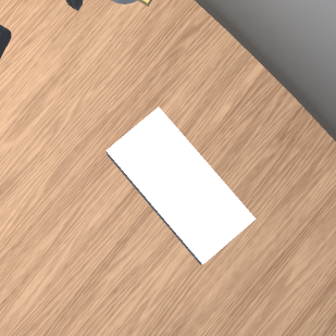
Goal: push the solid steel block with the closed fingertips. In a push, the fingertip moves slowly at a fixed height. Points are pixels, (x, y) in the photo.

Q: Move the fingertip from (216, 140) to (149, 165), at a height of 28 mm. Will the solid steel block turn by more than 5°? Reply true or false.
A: true
